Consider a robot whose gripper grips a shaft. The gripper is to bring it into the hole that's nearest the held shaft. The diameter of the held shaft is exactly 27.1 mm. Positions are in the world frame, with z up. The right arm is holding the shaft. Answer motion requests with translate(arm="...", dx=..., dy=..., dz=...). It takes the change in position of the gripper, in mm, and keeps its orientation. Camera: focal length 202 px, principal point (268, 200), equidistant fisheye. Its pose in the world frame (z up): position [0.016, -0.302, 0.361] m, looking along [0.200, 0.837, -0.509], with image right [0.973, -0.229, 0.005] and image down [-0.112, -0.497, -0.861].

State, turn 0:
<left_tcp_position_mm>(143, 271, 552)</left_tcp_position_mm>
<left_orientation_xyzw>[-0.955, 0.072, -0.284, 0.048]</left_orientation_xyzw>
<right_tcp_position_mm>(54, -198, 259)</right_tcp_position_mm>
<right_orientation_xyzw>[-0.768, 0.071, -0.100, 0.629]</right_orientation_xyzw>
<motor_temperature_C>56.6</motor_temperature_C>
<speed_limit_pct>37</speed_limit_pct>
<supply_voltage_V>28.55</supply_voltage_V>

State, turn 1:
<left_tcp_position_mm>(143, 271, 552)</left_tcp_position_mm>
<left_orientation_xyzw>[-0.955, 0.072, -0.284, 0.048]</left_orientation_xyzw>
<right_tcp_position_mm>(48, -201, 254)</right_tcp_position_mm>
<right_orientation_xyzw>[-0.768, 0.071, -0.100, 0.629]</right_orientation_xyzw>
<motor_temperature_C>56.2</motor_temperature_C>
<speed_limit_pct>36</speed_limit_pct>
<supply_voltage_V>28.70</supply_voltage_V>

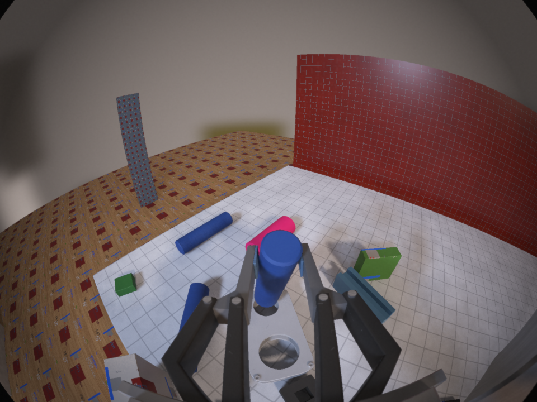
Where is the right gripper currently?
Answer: (48, -201, 254)
